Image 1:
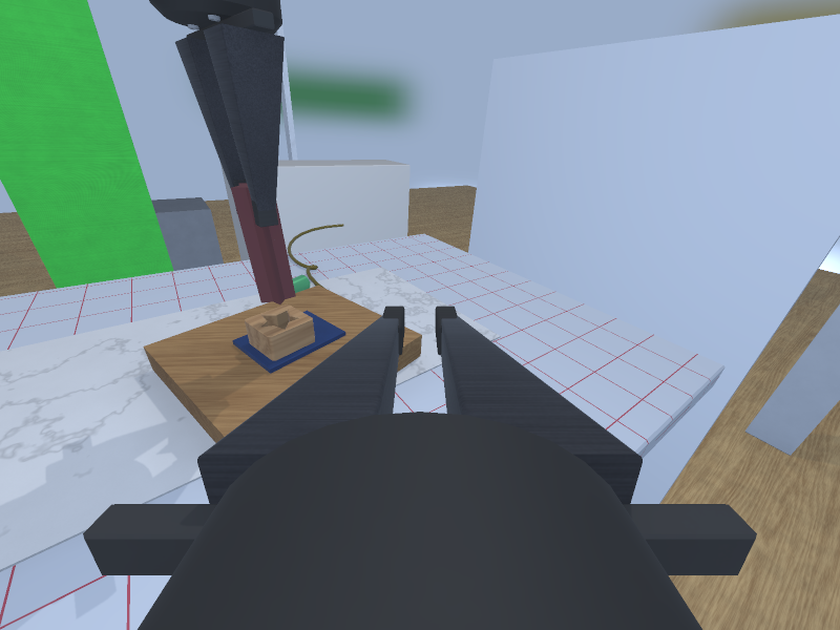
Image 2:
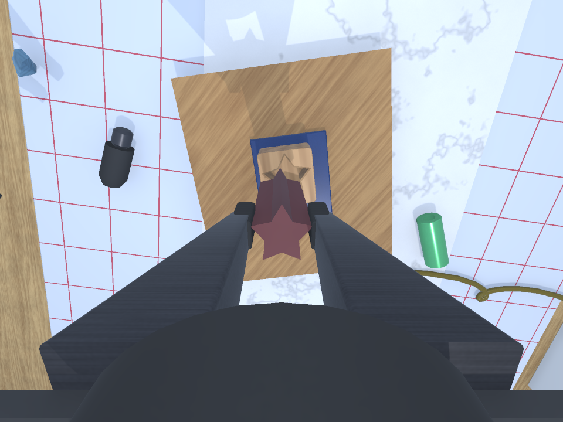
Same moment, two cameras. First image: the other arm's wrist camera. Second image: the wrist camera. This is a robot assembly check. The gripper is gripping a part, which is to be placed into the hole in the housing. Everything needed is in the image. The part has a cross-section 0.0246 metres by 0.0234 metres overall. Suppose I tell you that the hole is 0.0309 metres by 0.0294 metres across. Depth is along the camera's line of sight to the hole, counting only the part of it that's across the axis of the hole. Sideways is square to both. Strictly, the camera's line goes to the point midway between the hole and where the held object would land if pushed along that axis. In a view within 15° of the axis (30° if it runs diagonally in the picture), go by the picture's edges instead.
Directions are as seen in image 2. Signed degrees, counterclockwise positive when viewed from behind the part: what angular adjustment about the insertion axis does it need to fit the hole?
+7
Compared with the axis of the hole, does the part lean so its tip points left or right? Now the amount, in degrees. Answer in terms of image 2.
1 degree left
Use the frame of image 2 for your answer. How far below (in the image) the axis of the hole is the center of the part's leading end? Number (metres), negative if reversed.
0.0004
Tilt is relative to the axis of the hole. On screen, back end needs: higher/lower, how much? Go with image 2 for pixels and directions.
Lower, 3°
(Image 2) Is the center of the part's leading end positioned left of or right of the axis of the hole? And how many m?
0.0049 m left
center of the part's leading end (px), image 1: [278, 297]
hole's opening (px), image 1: [279, 319]
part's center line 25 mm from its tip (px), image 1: [271, 266]
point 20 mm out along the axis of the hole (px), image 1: [275, 296]
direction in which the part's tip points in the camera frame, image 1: [-0.01, 0.86, 0.52]
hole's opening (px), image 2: [287, 178]
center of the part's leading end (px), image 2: [280, 187]
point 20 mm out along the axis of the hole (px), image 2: [287, 186]
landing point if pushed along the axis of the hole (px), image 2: [280, 179]
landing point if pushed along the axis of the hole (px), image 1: [282, 321]
